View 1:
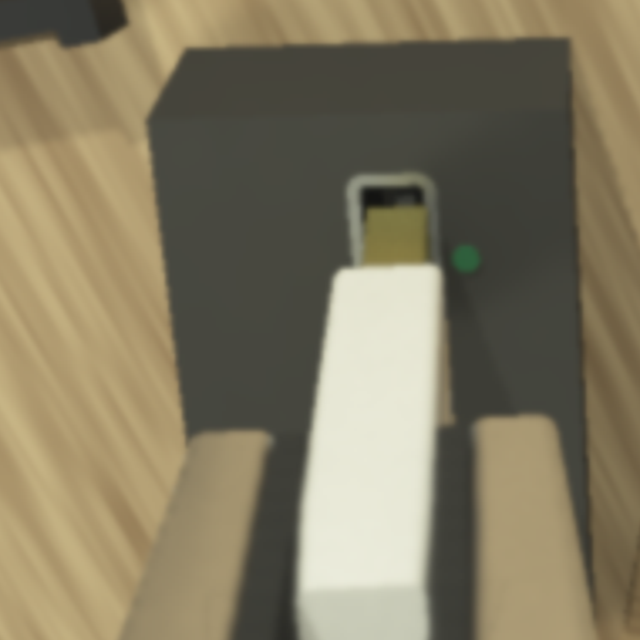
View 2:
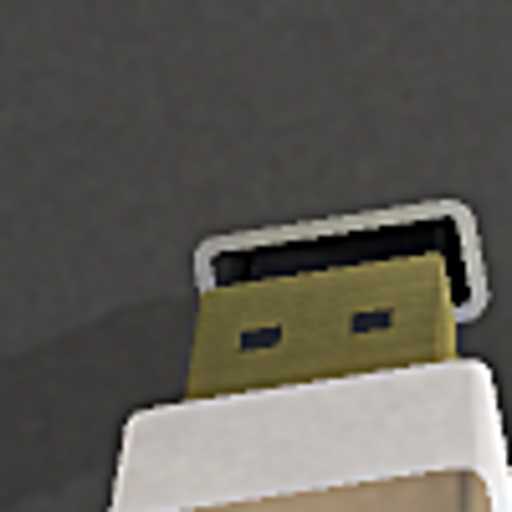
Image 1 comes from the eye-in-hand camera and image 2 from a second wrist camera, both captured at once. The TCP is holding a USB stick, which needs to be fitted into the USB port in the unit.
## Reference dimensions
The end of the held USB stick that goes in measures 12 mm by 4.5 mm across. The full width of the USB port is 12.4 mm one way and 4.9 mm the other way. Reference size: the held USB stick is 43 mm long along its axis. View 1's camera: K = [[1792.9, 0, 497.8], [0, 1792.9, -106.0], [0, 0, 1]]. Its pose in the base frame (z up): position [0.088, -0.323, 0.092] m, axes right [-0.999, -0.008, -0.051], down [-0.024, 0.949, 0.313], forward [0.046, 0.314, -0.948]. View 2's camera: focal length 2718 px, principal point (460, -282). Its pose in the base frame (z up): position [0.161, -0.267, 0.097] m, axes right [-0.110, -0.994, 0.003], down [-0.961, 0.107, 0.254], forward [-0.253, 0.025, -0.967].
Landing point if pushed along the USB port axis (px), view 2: (330, 292)
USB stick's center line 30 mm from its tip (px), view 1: (383, 543)
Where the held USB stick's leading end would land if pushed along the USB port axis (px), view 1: (405, 266)
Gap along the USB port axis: 2 mm
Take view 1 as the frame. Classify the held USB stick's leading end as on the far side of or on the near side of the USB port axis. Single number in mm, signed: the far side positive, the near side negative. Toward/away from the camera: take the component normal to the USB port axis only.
0
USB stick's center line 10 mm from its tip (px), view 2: (321, 422)
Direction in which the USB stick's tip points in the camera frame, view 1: [-0.01, -0.31, 0.95]
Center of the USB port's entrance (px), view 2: (341, 278)
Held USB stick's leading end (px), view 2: (329, 308)
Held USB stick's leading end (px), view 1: (403, 278)
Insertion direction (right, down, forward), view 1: [0.05, -0.31, 0.95]
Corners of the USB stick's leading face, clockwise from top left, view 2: (200, 287), (441, 249), (457, 329), (218, 367)
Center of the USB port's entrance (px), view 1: (396, 258)
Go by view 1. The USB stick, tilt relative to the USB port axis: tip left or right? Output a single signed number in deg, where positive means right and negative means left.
-4
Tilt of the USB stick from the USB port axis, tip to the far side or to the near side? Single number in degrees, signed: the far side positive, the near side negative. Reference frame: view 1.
1
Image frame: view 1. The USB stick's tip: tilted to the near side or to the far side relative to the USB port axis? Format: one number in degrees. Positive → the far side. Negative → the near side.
1
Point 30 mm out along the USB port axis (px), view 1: (343, 514)
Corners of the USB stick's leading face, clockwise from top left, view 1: (367, 207), (428, 204), (438, 346), (379, 350)
